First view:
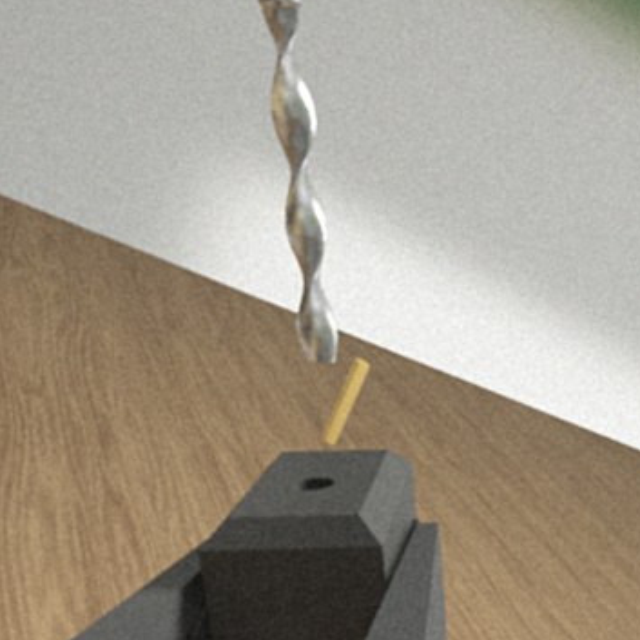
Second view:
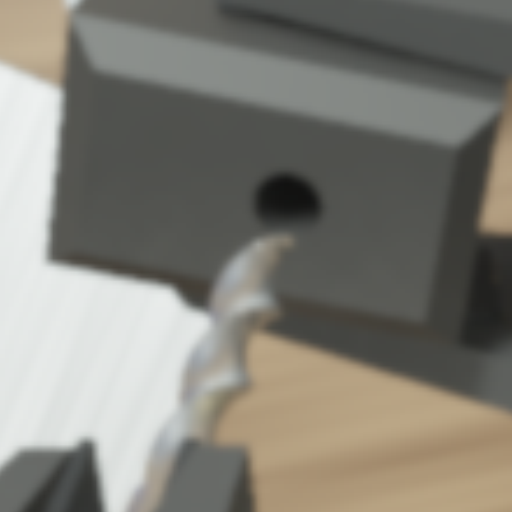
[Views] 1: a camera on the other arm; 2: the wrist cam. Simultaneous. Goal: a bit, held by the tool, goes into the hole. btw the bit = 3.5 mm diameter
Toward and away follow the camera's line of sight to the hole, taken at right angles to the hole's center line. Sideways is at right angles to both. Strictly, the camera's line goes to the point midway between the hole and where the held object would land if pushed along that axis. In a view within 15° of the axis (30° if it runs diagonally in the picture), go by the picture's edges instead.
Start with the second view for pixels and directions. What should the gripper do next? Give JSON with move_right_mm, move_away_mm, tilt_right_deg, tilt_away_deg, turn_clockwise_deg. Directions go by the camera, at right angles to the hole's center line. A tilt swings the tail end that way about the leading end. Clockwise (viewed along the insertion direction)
{"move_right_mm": 0.2, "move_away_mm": 2.0, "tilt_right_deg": 0, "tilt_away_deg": 0, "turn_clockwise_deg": 0}
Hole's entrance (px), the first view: [313, 483]
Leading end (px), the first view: [320, 360]
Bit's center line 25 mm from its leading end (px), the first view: [285, 47]
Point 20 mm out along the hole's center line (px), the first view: [287, 266]
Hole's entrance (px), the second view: [287, 205]
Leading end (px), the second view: [265, 255]
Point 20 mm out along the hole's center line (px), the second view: [232, 353]
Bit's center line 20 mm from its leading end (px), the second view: [200, 426]
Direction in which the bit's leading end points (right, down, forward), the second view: [-0.02, -0.50, 0.87]
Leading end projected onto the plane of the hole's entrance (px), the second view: [295, 174]
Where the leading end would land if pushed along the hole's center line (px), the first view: [333, 484]
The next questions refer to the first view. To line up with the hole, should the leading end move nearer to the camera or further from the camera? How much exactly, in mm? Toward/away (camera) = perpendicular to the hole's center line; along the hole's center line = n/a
Further, 0.6 mm
